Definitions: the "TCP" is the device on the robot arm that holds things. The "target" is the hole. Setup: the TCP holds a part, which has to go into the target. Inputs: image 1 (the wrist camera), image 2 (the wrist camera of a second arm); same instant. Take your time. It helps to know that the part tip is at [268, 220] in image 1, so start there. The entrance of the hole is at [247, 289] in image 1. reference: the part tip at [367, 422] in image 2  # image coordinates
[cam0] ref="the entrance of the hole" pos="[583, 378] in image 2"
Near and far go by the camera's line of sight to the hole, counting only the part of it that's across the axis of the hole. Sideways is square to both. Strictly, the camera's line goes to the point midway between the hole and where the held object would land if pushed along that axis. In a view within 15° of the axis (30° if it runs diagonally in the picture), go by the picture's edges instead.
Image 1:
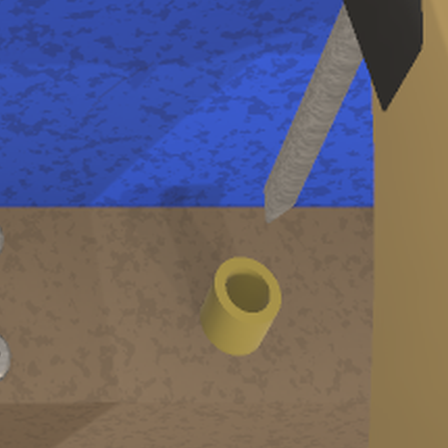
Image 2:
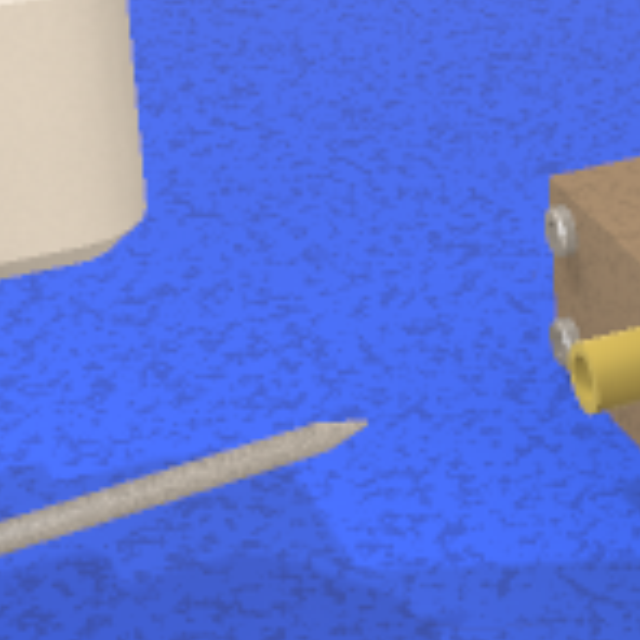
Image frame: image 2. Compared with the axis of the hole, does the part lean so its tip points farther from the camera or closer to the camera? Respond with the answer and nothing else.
Closer
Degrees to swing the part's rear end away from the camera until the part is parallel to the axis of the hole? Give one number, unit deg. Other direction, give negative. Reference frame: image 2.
-5.5
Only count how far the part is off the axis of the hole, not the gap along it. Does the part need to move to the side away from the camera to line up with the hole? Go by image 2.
Yes
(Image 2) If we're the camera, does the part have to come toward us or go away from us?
away from us
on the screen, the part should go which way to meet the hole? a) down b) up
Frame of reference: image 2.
a
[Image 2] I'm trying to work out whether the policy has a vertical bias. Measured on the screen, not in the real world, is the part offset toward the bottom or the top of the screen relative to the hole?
Top
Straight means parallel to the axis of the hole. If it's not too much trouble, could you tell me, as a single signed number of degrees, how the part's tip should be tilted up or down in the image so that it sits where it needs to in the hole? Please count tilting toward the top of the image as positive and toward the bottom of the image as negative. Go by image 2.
-3.2°
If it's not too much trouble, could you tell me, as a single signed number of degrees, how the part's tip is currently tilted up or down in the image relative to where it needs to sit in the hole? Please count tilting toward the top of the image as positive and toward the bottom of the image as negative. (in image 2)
+3.2°
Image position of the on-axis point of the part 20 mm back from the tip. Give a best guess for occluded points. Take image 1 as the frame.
[315, 114]
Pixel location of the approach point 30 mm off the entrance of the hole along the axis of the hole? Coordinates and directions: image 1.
[300, 182]
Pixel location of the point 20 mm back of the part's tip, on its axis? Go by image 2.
[200, 475]
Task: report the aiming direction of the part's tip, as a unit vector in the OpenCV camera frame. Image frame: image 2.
[0.91, -0.26, 0.32]
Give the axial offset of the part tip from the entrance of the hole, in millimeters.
30
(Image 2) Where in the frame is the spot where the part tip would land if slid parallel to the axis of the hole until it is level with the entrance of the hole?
[598, 364]
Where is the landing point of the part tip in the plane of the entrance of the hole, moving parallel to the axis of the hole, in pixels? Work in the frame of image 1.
[219, 323]
